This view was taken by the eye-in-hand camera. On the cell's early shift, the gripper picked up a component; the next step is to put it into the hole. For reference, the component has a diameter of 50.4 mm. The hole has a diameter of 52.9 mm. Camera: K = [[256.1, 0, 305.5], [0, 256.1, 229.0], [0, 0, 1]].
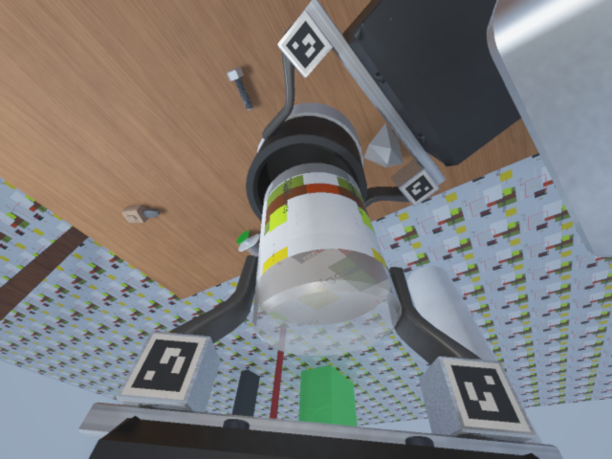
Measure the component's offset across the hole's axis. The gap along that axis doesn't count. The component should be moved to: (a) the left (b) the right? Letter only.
a
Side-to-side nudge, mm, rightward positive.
-4.0 mm
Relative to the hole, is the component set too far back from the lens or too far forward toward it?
Too far back from the lens, 2.3 mm.
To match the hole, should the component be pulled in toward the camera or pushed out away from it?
Pulled in
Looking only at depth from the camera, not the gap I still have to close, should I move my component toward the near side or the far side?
Toward the near side.
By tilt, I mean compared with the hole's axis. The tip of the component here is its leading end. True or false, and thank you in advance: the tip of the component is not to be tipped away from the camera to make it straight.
False
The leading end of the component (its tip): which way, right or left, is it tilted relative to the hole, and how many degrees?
Left, 7.6°
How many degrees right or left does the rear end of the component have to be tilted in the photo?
7.6° left.
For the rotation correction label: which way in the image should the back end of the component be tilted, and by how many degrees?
Left, 7.6°
